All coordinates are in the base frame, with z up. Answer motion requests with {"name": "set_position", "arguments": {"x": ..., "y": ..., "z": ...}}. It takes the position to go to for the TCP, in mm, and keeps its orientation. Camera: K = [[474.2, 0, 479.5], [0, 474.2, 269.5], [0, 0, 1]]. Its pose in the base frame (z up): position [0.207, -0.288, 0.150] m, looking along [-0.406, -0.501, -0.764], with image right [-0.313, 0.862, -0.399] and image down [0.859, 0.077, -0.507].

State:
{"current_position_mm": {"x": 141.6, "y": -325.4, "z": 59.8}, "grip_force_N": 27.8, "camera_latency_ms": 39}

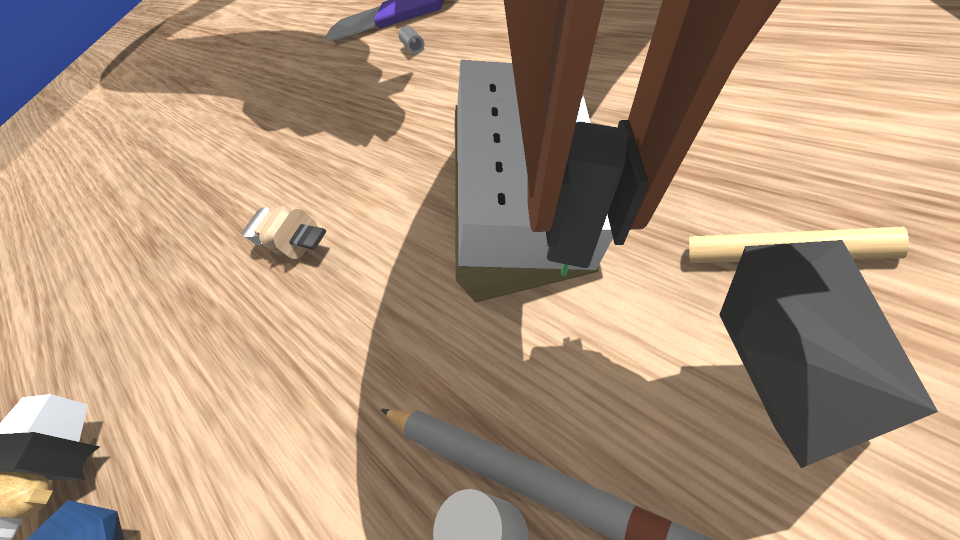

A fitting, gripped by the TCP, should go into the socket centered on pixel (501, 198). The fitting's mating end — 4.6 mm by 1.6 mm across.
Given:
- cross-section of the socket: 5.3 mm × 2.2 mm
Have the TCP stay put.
{"name": "set_position", "arguments": {"x": 141.6, "y": -325.4, "z": 59.8}}

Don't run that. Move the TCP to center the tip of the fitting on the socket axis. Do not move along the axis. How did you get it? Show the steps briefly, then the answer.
Now at {"x": 141.6, "y": -325.4, "z": 59.8}
Move by {"x": -25.7, "y": -24.4, "z": 7.3}
x: 141.6 - 25.7 = 115.9
y: -325.4 - 24.4 = -349.8
z: 59.8 + 7.3 = 67.1
Answer: {"name": "set_position", "arguments": {"x": 115.9, "y": -349.8, "z": 67.1}}
